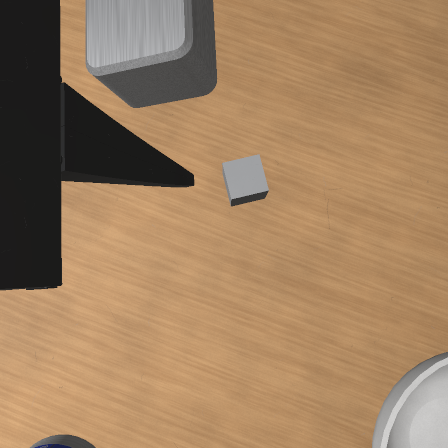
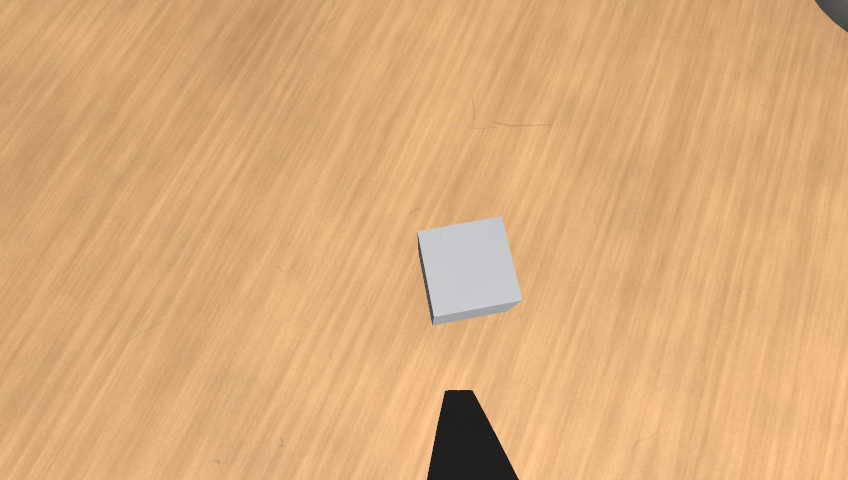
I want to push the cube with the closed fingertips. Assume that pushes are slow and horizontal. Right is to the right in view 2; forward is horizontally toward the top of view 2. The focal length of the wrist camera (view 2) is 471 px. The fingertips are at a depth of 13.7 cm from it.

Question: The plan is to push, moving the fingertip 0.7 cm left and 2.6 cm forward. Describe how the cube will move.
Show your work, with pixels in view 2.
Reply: The push goes from [458, 399] to [434, 309].
In view 2, it goes mostly up.
The center of mass is at [465, 273].
The push's line passes left of the center of mass.
Pushing up, left of the center of mass, turns it clockwise.
Answer: It slides, and turns clockwise by about 15° (seen from above).
